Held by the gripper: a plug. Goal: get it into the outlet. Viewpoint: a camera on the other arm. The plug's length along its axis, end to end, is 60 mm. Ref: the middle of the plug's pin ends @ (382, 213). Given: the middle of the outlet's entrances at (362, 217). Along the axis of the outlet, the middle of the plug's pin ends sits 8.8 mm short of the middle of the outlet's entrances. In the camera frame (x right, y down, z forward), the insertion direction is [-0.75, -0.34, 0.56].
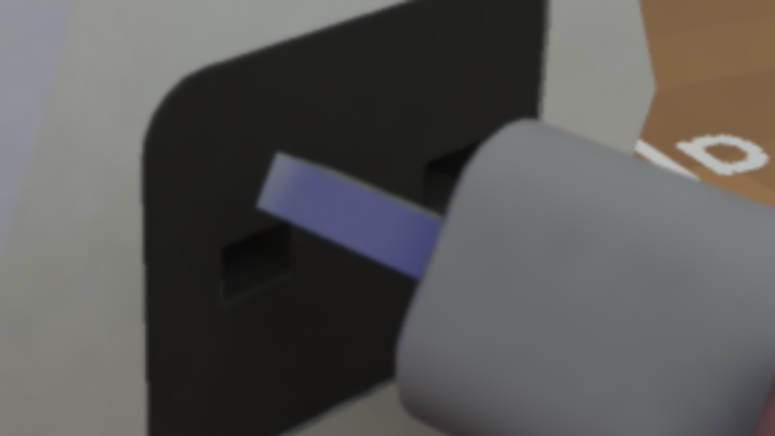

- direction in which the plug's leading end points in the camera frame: [-0.77, -0.31, 0.56]
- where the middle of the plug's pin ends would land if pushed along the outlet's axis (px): (301, 173)

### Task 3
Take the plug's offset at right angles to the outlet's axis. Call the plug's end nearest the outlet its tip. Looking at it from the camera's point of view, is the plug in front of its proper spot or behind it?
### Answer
front

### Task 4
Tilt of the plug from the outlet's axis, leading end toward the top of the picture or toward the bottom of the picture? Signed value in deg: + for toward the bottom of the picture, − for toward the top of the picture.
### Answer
2

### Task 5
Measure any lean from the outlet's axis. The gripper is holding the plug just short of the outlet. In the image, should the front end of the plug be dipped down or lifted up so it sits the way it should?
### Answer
up

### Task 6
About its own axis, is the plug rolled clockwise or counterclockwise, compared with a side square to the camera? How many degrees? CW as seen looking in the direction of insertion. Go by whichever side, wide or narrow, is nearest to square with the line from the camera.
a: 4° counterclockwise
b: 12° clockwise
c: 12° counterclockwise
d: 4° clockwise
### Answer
a

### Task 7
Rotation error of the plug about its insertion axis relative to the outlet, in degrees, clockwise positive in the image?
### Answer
+30
